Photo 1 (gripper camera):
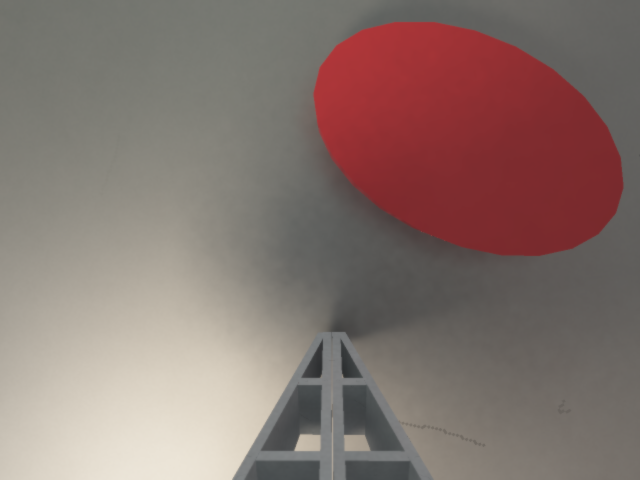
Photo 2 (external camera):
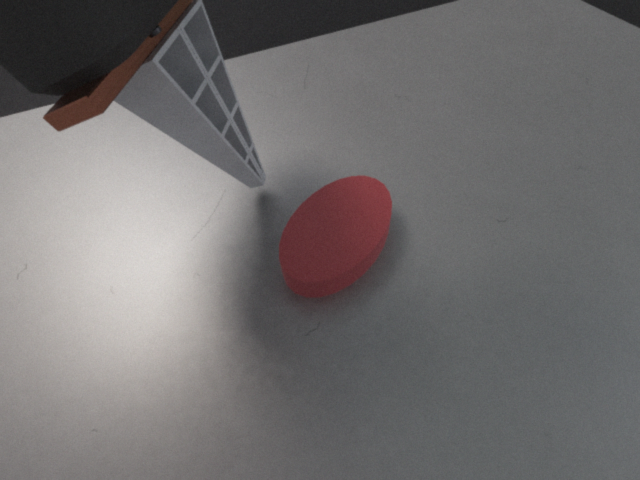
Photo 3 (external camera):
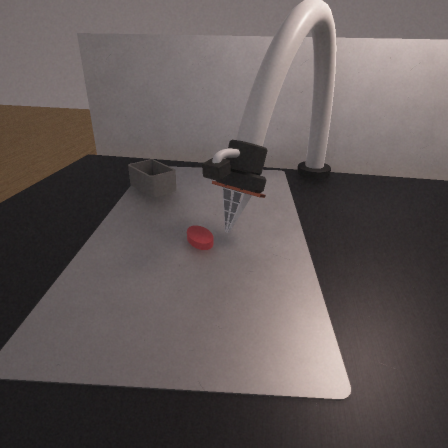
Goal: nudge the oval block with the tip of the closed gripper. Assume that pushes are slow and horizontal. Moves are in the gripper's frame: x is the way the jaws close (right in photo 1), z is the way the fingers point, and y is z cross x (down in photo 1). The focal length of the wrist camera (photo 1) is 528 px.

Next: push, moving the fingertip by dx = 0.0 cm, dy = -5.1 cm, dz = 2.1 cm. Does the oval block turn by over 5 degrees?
Yes.

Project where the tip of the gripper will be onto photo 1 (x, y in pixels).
[331, 102]

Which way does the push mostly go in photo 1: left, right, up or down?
up

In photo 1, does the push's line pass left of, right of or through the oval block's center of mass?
Left of it
